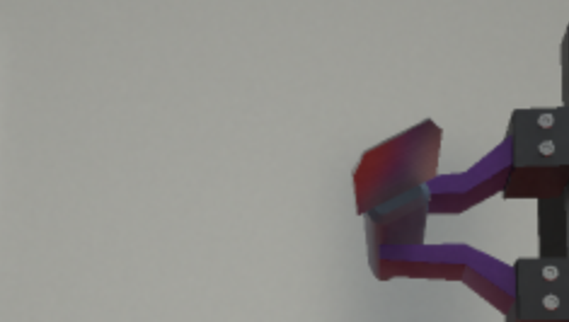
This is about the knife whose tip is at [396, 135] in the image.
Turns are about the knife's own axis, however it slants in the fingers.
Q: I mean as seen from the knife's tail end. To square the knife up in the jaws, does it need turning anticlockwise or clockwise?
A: anticlockwise

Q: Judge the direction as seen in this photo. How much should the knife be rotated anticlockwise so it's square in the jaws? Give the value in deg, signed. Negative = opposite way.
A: -27

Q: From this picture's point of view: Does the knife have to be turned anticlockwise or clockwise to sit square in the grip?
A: clockwise
